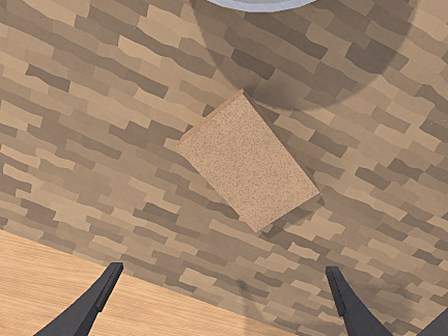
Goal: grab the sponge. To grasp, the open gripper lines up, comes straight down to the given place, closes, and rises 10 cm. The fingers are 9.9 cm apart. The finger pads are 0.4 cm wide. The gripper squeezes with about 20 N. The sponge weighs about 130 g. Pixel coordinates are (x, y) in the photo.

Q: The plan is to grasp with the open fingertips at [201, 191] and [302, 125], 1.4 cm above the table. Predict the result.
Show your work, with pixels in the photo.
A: Way in: clear.
The fingers overlap it by 1.3 cm from their tips.
Width at the pads: 6.2 cm
Once gripped, the pads press on it head-on.
Weight: about 130 g
Center of mass: [249, 163], 0.3 cm horizontally from the middle of where it's gripped
The pads can hold that.
Answer: It's held firmly, and lifts cleanly.
